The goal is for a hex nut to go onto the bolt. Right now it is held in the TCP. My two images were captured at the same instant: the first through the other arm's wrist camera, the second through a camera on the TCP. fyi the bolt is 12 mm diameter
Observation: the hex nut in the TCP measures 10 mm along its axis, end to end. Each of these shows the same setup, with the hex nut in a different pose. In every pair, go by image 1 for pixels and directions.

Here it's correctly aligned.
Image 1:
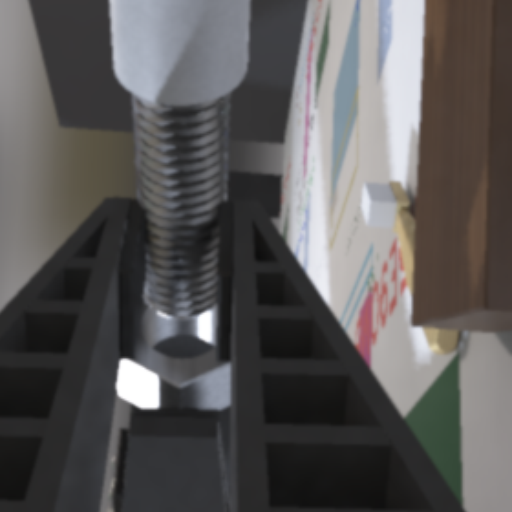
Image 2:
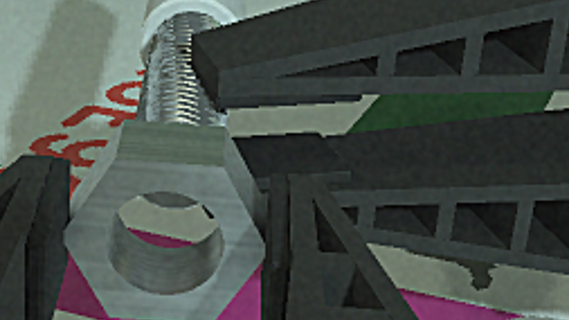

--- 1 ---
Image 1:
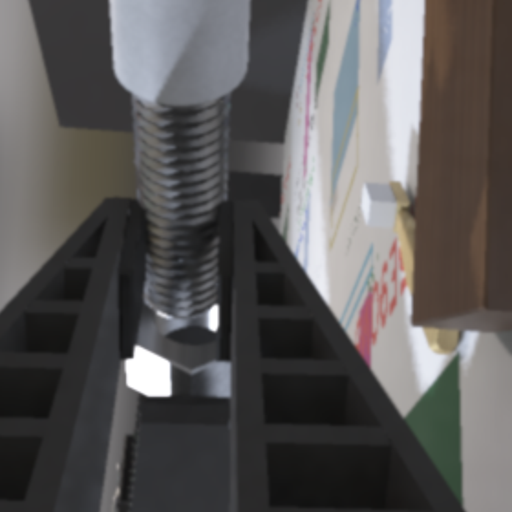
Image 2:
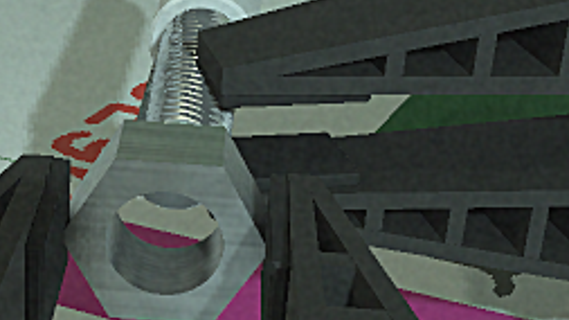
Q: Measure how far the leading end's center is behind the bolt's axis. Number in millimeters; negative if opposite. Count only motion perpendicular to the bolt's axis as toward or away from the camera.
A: -0.1
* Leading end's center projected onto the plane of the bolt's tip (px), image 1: (194, 289)
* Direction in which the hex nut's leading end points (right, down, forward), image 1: [0.02, -0.76, -0.65]
